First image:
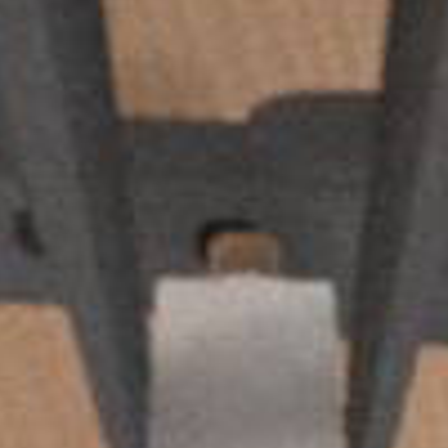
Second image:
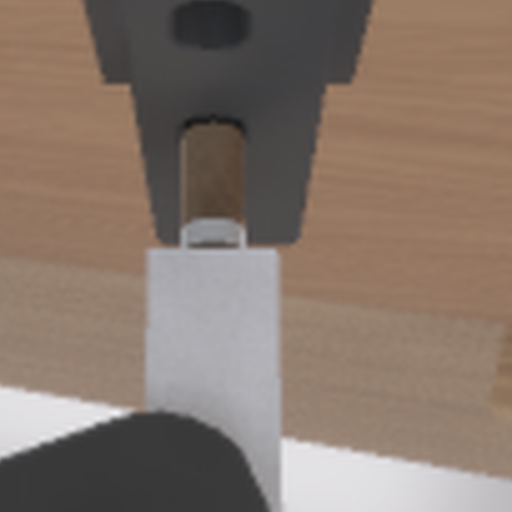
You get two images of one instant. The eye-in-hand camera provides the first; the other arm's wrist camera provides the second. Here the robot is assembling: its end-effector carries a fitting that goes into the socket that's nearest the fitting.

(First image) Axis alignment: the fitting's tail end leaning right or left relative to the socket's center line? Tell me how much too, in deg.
right, 6°
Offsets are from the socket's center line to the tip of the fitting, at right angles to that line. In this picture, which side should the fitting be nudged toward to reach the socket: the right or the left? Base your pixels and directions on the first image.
It should be nudged toward the left.
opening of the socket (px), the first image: (230, 246)
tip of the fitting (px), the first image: (245, 254)
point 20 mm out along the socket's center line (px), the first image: (215, 317)
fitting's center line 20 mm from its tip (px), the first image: (245, 328)
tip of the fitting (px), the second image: (212, 143)
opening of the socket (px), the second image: (213, 135)
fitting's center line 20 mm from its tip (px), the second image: (213, 295)
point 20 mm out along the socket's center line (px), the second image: (212, 289)
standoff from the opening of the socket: 2 mm
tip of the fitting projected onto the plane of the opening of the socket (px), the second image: (212, 127)
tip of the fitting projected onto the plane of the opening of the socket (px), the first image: (246, 246)
